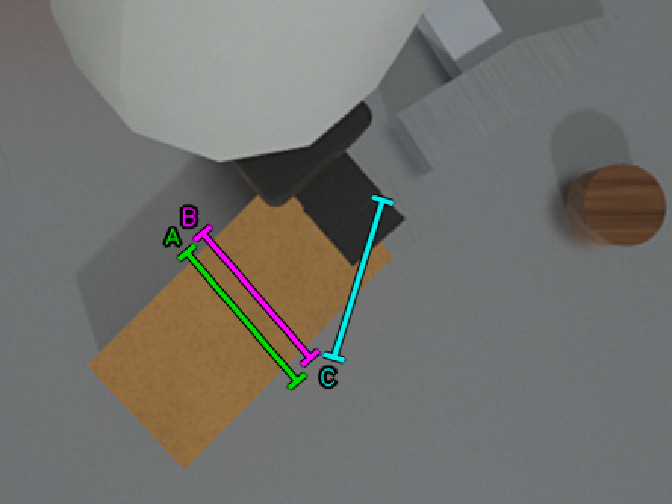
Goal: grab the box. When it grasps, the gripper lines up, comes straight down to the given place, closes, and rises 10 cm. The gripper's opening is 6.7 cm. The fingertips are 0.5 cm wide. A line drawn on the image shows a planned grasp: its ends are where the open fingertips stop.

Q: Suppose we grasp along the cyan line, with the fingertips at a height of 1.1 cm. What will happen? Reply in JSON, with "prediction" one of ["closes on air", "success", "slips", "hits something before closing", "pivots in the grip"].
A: {"prediction": "slips"}
